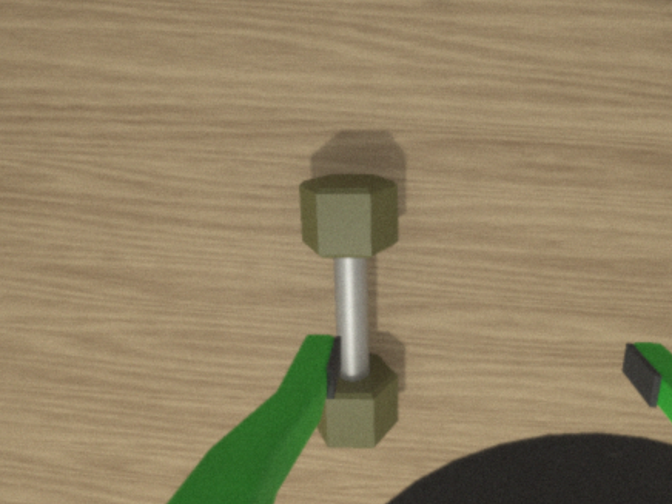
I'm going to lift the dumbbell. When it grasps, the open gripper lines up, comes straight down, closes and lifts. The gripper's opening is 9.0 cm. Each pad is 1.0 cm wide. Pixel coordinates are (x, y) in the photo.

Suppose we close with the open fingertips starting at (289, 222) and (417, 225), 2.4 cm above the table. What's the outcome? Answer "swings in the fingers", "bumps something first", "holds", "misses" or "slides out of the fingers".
swings in the fingers
